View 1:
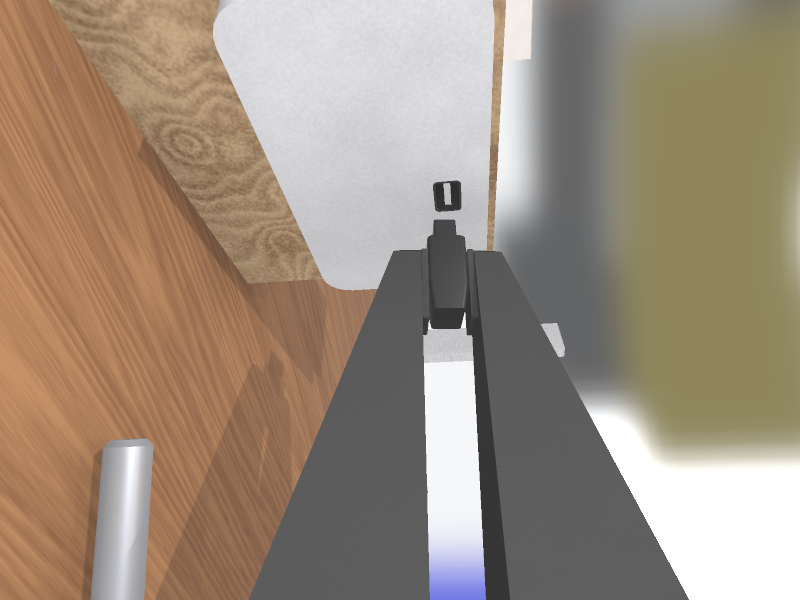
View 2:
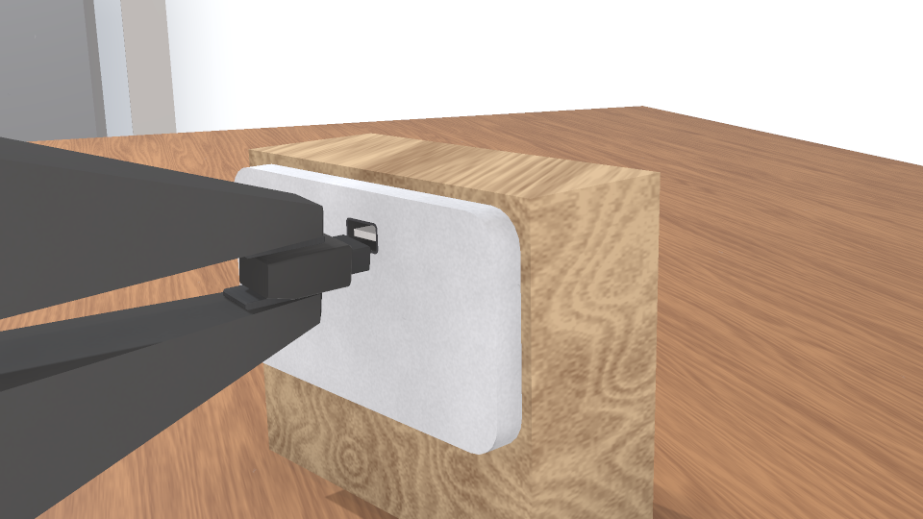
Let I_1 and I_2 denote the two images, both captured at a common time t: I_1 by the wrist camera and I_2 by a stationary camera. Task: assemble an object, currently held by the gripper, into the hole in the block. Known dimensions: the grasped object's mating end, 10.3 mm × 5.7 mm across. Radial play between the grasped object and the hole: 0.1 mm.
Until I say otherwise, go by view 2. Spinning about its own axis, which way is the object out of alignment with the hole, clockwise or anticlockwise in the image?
It's out clockwise.
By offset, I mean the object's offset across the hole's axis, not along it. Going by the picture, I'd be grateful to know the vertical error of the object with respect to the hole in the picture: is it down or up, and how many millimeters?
Down, 3.4 mm
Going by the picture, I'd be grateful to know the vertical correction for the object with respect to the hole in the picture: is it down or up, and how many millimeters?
Up, 3.4 mm
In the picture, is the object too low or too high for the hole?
It's too low in the picture.
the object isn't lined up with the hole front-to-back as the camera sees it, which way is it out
forward, toward the camera
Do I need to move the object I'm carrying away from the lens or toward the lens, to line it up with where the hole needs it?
I need to move it away from the lens.
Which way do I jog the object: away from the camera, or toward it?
away
